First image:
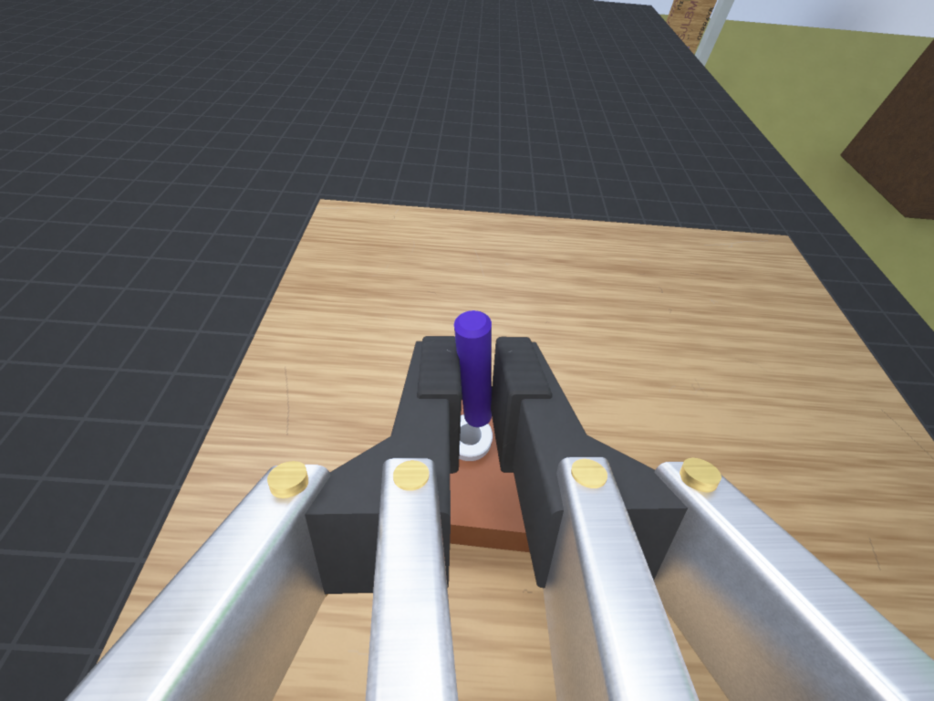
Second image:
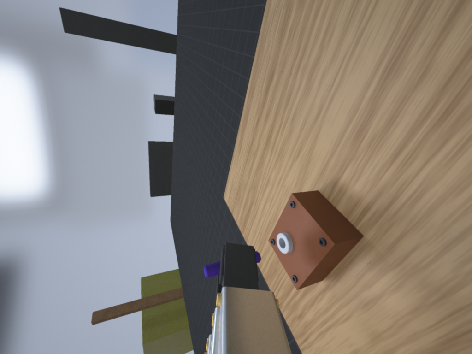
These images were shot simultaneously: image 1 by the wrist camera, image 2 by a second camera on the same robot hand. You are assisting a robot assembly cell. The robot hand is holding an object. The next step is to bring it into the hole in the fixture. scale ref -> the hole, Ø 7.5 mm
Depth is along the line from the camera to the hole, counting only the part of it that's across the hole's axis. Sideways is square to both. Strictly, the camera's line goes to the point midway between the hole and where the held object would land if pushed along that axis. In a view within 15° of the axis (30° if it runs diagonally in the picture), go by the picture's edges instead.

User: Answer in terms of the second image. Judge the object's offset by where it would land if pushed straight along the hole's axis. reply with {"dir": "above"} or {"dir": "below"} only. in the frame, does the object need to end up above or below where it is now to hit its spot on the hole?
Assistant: {"dir": "above"}

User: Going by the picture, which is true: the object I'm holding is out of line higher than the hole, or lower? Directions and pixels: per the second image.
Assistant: lower

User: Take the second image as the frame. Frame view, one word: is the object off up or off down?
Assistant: down

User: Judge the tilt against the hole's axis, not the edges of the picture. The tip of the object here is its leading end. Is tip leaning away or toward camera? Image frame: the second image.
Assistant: toward

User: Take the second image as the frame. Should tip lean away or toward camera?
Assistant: away

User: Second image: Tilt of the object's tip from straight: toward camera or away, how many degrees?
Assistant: Toward, 6°

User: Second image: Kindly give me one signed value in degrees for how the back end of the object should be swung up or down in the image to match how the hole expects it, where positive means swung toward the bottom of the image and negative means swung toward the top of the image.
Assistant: -2°

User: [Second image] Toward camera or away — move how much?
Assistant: 3.8 mm away from the camera.

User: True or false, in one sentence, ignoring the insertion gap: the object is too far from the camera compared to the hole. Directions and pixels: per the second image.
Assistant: False, it is not too far from the camera.

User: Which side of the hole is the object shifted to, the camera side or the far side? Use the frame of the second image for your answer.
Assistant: The camera side, 3.8 mm.
